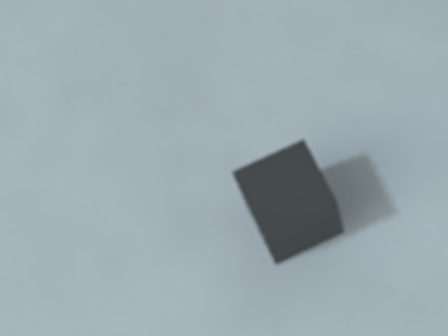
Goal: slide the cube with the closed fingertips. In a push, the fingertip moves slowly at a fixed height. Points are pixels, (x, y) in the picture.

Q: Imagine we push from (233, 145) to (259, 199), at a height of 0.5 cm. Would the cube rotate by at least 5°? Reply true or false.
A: true
